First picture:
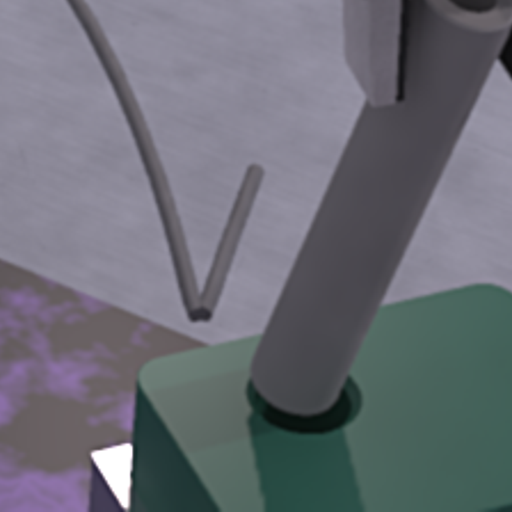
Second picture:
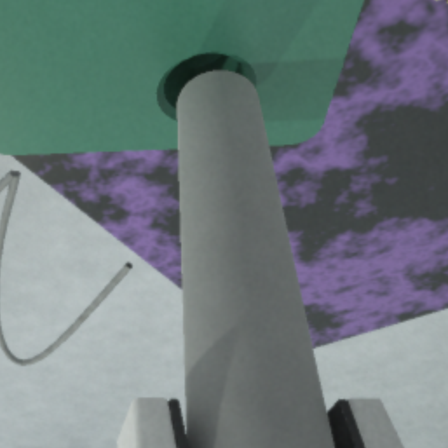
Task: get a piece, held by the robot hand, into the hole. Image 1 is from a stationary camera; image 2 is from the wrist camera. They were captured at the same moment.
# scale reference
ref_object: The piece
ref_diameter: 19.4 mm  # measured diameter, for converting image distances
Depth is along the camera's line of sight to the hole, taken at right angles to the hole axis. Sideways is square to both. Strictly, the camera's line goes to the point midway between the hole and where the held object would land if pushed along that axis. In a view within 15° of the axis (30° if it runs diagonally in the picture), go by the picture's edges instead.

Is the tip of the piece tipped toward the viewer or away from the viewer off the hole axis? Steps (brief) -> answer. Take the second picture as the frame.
Tip at (217, 105)
50 mm back along its center line: (232, 235)
If it were straight, that would be at (257, 272)
The difference has a component of 34.3 px toward the viewer
At about 2.92 px/mm, that's 34.3 / 2.92 = 11.7 mm
Its rear end leans asin(11.7 / 50) = 14° that way, so its tip points away from the viewer
Final answer: away
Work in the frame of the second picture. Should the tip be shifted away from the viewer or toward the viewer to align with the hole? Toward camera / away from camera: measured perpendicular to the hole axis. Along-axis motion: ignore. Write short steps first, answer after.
The second picture: tip at (217, 105), hole at (205, 90)
The first picture: tip at (294, 377), hole at (304, 395)
Let g be the gap along the axis, d the offset away from the second picture's camera, and s the offset to the right in the second picture
s ≈ 1.9 mm
In the second picture it looks 4.3 mm out along the axis: 0.68 g + 0.74 d - 0.01 s = 4.3
In the first picture it looks -2.5 mm across the axis (right is positive): -0.73 d - 0.69 s = -2.5
Solving: g = 4.6 mm, d = 1.6 mm
Final answer: toward
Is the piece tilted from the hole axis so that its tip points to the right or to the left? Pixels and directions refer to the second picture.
right
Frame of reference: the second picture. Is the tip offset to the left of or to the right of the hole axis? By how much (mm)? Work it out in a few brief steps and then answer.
Tip at (217, 105), hole at (205, 90)
Gap along the axis ≈ 4.6 mm
Pushed straight in, it lands at (214, 92)
Its miss has a component of 7.8 px to the right
Scale that way ≈ 4.17 px/mm
Offset = 7.8 / 4.17 = 1.9 mm
Final answer: right, 1.9 mm
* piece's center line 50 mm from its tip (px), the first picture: (367, 217)
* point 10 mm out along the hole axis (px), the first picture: (308, 358)
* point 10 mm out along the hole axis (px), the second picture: (211, 117)
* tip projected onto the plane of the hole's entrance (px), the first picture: (292, 394)
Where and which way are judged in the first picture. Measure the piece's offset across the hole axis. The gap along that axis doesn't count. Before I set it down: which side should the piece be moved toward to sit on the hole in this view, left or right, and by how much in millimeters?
Right, 2.5 millimeters
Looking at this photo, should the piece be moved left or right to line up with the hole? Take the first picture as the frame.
It should be moved right.
